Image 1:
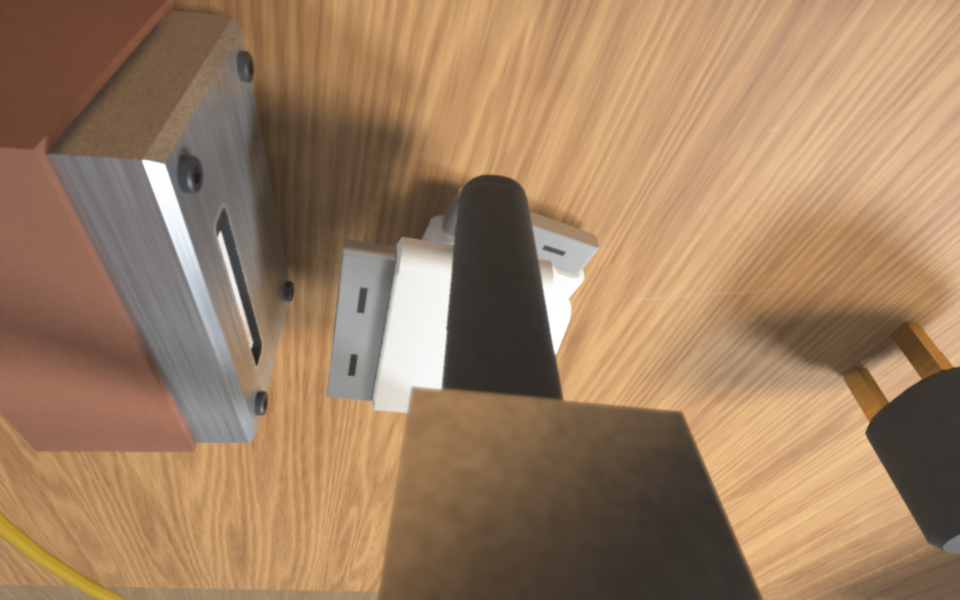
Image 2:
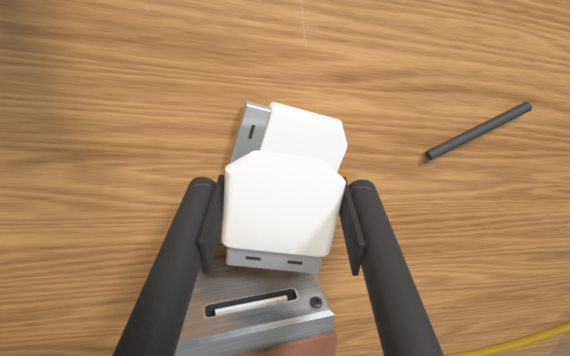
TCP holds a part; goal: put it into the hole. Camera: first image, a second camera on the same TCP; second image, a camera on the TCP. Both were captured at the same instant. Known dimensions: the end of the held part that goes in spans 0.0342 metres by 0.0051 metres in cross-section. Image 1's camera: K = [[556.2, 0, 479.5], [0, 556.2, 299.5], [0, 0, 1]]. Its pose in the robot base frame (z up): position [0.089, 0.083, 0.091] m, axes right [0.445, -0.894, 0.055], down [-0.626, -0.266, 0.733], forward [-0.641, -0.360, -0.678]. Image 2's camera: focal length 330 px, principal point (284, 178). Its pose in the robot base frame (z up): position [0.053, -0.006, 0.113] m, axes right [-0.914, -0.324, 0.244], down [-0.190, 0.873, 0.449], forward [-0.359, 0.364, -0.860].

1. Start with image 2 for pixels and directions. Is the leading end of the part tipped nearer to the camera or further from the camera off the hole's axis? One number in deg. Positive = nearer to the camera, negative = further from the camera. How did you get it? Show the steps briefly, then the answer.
If it were straight, the part would be seen about 48° from end-on
It's seen about 49° from end-on
Its back end leans 49 - 48 = 1° further from the camera, so its leading end points nearer to the camera
So: +1
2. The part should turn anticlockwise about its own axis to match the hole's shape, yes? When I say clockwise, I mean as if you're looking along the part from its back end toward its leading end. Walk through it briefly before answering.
Across its leading end, its midline runs from (226, 260) to (318, 269)
Matched to the hole, that would run from (226, 268) to (316, 262)
So it's rolled about 14° clockwise
So: yes
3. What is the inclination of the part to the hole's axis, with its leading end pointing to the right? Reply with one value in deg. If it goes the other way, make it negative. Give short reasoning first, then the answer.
Leading end at (273, 265)
30 mm back along its center line: (283, 194)
If it were straight, that would be at (271, 195)
The difference has a component of 12.1 px to the right
At about 3.04 px/mm, that's 12.1 / 3.04 = 4.0 mm
Its back end leans asin(4.0 / 30) = 8° that way, so its leading end points to the left
So: -8
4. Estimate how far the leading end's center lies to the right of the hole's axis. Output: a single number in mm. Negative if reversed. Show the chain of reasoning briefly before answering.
Leading end at (273, 265), hole at (251, 302)
Gap along the axis ≈ 14.5 mm
Pushed straight in, it lands at (273, 293)
Its miss has a component of 22.3 px to the right
Scale that way ≈ 2.62 px/mm
Offset = 22.3 / 2.62 = 8.5 mm
So: +8.5
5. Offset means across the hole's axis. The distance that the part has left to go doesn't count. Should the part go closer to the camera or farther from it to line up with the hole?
Closer
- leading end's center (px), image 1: (334, 323)
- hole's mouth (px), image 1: (242, 295)
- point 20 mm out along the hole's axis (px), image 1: (362, 300)
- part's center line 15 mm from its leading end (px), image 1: (414, 332)
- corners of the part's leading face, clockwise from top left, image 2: (227, 255), (318, 265), (319, 274), (225, 265)
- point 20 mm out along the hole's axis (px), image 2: (249, 261)
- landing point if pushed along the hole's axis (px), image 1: (254, 320)
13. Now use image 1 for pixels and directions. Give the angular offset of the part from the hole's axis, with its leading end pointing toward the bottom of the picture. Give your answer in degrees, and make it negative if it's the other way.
-5
